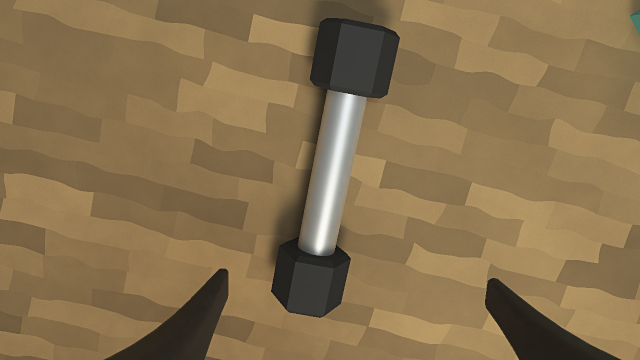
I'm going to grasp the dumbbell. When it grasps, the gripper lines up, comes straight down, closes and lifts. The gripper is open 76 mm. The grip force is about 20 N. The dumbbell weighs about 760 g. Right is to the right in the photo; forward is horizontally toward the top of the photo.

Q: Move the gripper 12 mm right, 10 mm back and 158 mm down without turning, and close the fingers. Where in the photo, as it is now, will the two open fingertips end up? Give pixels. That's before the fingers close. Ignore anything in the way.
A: (297, 183) and (419, 188)

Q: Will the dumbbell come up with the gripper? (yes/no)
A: yes
